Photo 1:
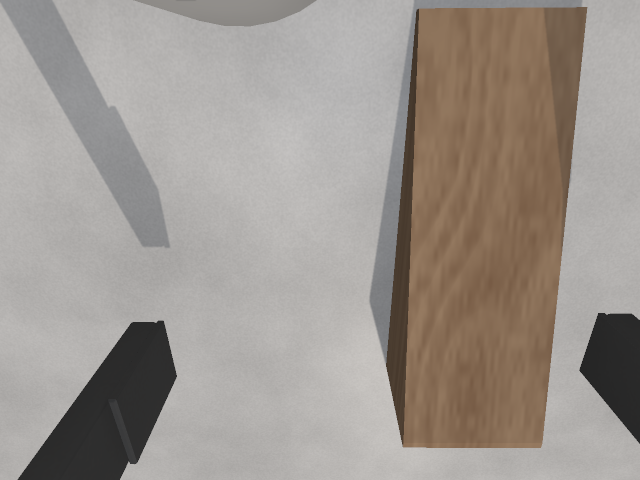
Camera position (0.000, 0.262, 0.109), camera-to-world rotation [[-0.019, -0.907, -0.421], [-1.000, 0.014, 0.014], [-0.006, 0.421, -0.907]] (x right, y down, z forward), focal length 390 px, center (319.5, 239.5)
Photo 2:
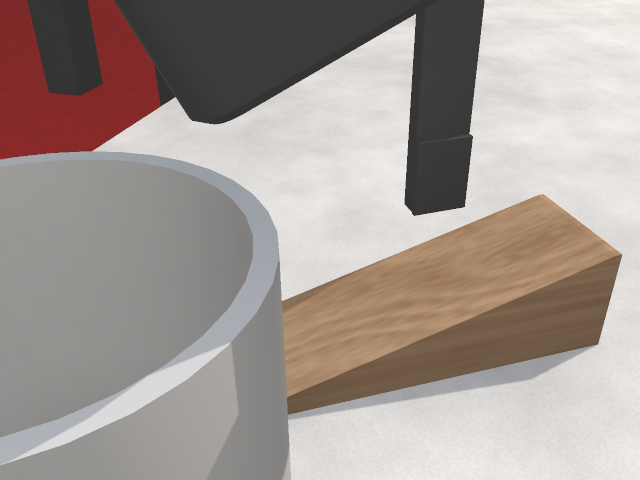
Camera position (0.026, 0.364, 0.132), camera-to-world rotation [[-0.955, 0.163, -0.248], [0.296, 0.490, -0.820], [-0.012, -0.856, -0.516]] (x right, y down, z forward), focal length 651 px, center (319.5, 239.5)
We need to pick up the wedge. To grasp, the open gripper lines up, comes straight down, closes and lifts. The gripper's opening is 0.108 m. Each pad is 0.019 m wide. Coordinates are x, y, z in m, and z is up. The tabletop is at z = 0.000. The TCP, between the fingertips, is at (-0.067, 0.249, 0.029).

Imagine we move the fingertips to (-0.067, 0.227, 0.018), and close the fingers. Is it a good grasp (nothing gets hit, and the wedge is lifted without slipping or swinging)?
Yes

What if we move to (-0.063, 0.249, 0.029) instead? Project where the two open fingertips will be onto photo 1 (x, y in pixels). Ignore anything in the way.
(168, 336) and (591, 329)
